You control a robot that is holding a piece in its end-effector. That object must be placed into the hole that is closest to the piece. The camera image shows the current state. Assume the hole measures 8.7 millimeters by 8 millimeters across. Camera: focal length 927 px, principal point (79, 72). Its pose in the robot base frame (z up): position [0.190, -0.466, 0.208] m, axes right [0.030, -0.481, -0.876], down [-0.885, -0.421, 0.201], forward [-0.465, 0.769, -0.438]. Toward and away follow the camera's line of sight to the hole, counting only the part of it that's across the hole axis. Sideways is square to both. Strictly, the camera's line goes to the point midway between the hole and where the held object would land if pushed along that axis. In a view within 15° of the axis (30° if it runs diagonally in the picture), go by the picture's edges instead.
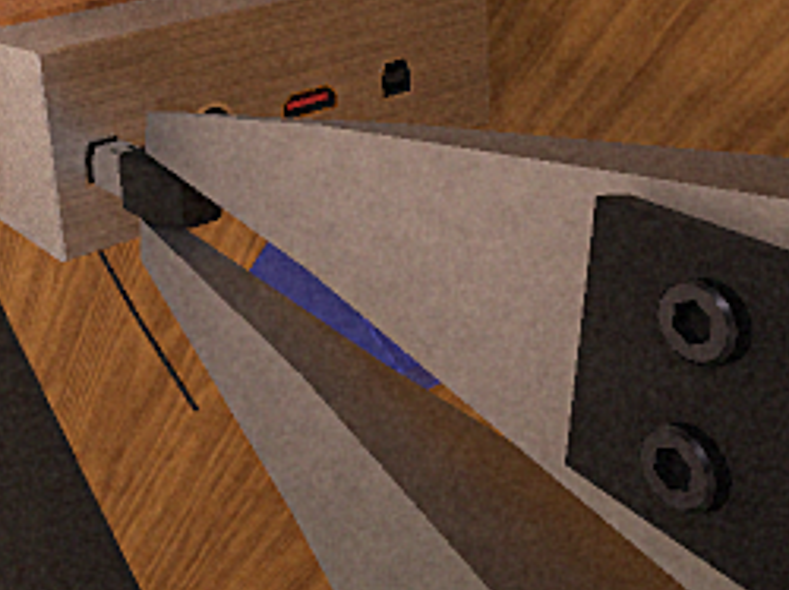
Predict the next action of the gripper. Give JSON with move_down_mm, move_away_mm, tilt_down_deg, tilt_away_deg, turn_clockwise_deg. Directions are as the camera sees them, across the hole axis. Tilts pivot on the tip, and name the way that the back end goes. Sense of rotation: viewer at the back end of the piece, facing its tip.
{"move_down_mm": 0.0, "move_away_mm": 0.0, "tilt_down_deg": 0, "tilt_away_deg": 0, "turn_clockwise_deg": 0}

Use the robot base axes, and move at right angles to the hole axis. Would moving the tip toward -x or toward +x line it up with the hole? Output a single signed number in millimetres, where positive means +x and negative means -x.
0.0

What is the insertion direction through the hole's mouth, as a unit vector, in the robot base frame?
[-0.30, 0.95, 0.00]

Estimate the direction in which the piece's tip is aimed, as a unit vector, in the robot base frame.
[-0.30, 0.95, 0.00]

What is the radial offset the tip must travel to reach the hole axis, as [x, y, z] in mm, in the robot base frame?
[0.0, 0.0, 0.0]

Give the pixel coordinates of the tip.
(110, 161)

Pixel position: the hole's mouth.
(105, 159)

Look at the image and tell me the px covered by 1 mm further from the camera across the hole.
4.4

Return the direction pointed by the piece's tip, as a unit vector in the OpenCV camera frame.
[-0.47, -0.13, 0.87]

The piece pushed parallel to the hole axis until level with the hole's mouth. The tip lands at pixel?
(105, 159)
